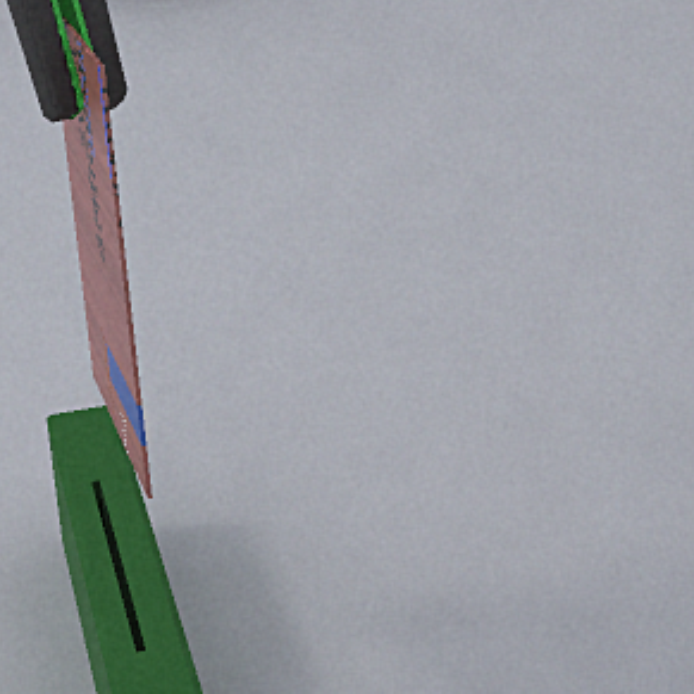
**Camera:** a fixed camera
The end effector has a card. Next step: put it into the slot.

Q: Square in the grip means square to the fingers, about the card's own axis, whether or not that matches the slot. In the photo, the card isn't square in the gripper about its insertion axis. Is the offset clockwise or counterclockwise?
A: Clockwise
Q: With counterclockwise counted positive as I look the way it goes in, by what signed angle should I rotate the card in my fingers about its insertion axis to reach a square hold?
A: 10°
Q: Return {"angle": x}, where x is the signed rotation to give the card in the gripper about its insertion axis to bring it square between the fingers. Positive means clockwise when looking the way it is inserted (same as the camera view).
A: {"angle": -10}
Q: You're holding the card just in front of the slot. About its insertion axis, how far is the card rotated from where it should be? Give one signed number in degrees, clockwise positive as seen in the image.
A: -3°
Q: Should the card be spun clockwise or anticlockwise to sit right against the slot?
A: clockwise
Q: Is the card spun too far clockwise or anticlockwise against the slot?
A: anticlockwise
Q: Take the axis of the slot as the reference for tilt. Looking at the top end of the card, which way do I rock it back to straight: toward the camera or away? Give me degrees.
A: Toward the camera, 8°
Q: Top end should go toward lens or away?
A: toward
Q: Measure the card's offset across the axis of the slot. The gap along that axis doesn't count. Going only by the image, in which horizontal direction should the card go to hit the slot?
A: Leftward
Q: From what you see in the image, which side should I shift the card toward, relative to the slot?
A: The left
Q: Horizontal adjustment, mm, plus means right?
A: -3.7 mm
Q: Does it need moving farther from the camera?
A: No.
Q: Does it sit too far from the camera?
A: Yes.
